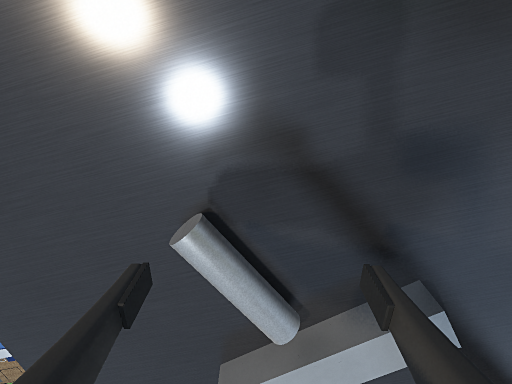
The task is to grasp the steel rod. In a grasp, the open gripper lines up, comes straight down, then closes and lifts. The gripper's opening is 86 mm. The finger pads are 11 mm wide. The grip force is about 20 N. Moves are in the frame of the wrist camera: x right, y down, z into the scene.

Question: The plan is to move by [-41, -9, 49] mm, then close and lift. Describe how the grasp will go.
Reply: The fingers miss it, and close on air.

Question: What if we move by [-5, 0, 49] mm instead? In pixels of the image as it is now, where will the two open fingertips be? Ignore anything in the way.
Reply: [174, 248] and [319, 249]
